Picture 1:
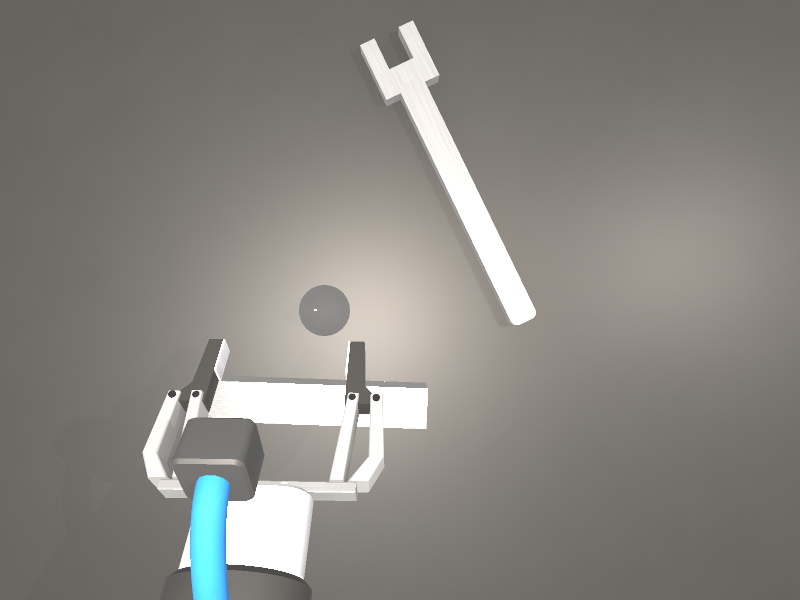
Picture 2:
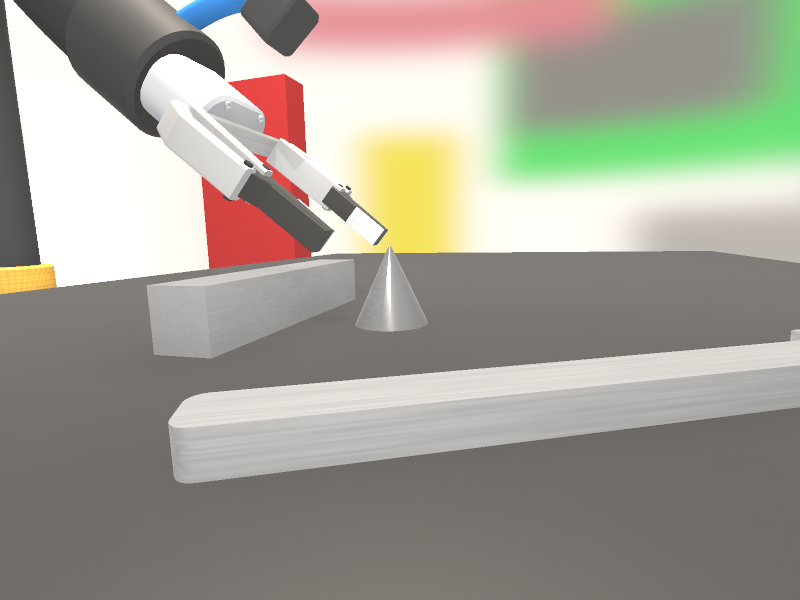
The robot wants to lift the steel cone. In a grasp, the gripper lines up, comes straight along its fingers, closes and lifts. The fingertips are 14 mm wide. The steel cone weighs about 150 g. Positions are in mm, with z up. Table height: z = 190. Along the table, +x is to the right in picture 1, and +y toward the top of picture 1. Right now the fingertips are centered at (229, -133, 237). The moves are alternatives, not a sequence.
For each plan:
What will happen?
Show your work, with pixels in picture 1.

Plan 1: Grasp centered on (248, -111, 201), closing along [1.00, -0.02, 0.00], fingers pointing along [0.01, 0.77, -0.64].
Open fingertips: (268, 314) and (378, 316)
Their height above the table: 11 mm
Way in: clear.
The fingers overlap it by 12 mm from their tips.
They meet a corner or a slope.
That's too steep for friction to hold.
Answer: It slips out of the fingers as they lift.

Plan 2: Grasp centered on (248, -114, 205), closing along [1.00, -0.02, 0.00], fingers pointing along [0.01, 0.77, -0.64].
Open fingertips: (266, 317) and (377, 319)
Their height above the table: 15 mm
Way in: clear.
The fingers overlap it by 9 mm from their tips.
They meet a corner or a slope.
That's too steep for friction to hold.
Answer: It slips out of the fingers as they lift.
